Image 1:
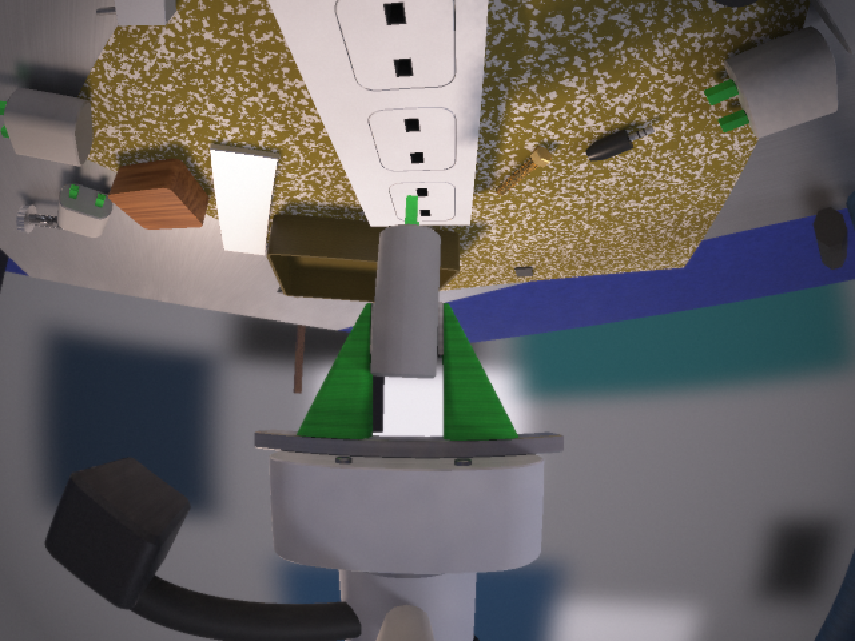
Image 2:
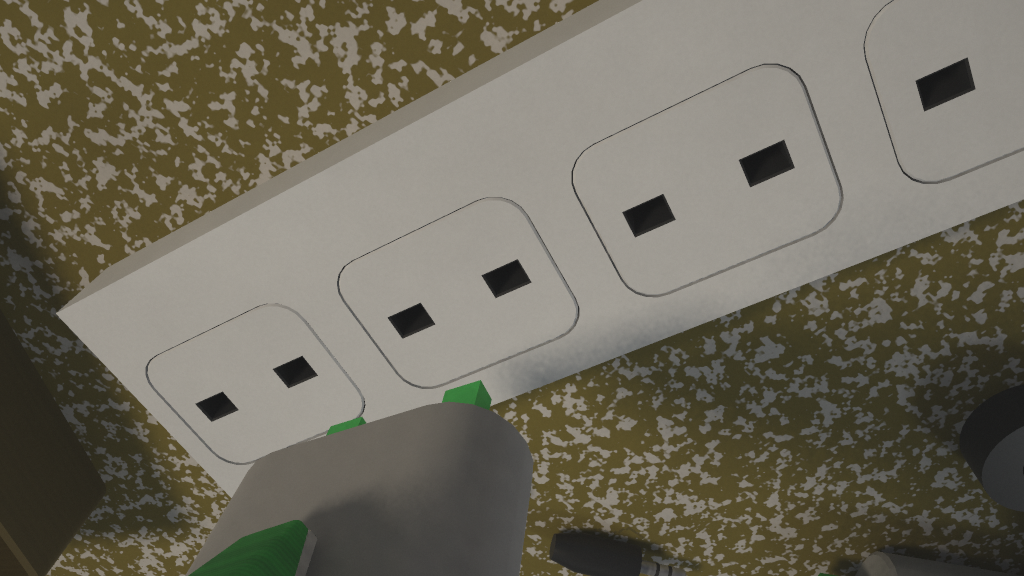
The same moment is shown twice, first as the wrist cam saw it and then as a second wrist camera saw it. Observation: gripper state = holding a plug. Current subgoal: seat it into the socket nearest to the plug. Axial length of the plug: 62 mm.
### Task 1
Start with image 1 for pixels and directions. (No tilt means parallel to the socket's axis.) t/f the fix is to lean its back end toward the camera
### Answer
true
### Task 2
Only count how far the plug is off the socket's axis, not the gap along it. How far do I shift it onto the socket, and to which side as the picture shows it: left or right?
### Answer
1 mm to the left
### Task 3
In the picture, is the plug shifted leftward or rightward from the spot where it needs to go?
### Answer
It's shifted rightward.
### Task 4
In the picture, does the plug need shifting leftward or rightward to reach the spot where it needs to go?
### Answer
It needs shifting leftward.
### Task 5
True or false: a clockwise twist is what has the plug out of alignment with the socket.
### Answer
True
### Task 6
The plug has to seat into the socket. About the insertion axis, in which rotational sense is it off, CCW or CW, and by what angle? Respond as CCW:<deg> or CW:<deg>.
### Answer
CW:4
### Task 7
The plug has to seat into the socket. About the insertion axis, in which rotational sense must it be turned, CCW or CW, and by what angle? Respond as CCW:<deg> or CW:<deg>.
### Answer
CCW:4
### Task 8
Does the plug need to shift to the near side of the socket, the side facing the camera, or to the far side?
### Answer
near
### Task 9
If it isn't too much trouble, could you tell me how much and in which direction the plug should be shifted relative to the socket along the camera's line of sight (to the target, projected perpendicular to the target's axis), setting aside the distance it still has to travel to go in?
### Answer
4 mm toward the camera
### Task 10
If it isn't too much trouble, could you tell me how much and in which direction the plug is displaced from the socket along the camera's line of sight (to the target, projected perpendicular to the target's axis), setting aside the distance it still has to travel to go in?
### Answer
4 mm away from the camera
